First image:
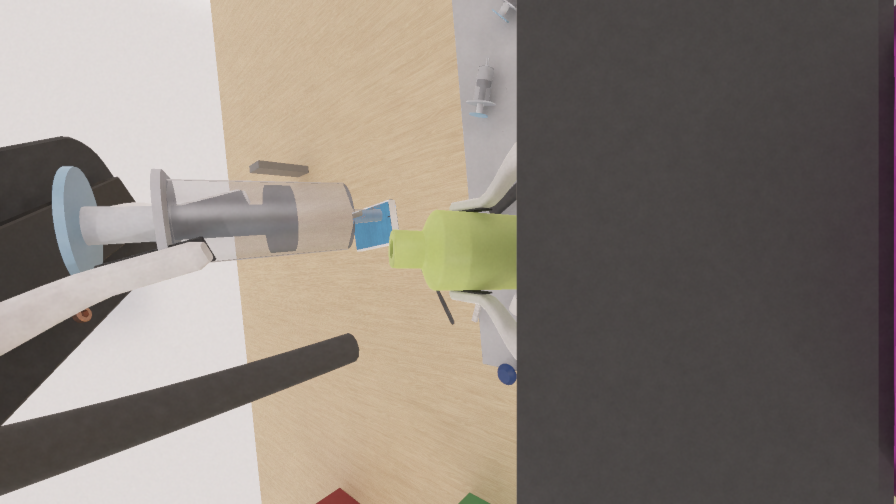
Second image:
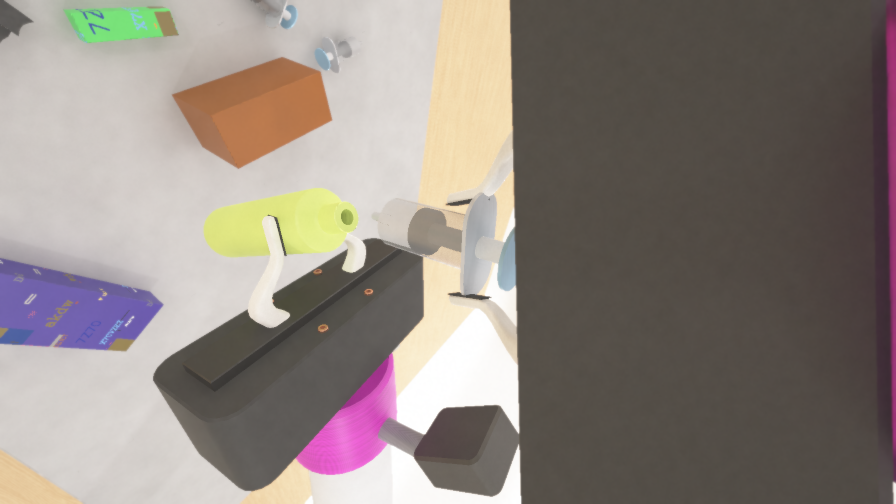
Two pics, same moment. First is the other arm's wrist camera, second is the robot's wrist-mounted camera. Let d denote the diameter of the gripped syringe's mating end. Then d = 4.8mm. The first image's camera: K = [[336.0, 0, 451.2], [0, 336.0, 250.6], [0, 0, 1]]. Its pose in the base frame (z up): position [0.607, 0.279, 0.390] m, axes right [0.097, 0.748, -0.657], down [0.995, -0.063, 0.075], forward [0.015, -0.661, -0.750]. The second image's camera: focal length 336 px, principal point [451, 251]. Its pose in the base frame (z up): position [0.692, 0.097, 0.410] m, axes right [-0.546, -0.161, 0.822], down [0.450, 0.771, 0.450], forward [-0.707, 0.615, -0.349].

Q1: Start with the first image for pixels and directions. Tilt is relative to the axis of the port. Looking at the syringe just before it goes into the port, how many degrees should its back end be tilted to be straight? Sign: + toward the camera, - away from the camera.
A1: -16°

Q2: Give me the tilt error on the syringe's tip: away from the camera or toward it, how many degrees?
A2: Away from the camera, 16°

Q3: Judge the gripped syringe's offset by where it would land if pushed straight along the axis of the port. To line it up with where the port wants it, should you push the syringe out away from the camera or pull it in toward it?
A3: Push out

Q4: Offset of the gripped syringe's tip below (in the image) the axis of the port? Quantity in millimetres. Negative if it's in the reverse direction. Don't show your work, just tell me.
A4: -11.5

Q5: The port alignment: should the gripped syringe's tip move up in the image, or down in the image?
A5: down

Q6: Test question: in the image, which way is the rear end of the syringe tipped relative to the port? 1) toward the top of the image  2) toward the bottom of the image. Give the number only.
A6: 2

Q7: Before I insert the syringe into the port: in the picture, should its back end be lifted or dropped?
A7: Lifted
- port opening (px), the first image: [391, 248]
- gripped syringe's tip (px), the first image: [380, 215]
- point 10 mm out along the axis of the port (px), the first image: [362, 248]
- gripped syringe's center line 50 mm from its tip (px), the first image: [197, 222]
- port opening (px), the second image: [347, 217]
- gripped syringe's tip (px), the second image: [374, 215]
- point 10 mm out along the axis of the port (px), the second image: [363, 215]
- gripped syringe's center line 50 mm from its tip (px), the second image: [466, 242]
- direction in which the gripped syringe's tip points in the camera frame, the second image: [-0.83, -0.26, 0.49]
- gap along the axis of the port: 4.8 mm
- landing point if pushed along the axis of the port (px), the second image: [366, 216]
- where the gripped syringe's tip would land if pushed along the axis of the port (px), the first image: [394, 216]

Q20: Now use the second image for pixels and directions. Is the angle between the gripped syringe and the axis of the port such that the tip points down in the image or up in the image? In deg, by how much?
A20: up, 17 degrees

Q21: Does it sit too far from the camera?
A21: Yes.

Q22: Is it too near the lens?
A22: No
